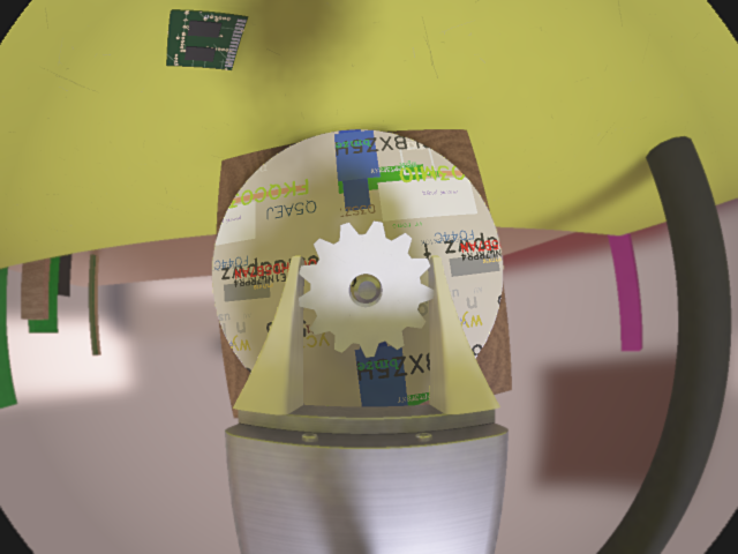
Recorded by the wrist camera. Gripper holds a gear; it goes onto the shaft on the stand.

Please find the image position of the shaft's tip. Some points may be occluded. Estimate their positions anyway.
(367, 290)
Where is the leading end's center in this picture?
(365, 288)
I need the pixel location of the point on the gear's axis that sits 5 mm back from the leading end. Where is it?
(365, 289)
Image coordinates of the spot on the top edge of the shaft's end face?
(367, 281)
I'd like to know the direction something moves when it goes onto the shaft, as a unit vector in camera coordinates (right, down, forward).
[0.01, 0.12, 0.99]
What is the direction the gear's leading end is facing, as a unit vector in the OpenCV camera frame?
[-0.01, -0.04, 1.00]
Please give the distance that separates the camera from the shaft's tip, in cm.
11.6 cm
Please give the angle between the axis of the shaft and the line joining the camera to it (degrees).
4
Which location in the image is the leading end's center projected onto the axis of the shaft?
(367, 289)
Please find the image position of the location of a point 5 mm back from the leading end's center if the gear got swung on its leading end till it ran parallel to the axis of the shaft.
(365, 287)
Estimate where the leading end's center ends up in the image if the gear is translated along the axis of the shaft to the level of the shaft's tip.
(366, 289)
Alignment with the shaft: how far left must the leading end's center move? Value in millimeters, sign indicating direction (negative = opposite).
-0.5
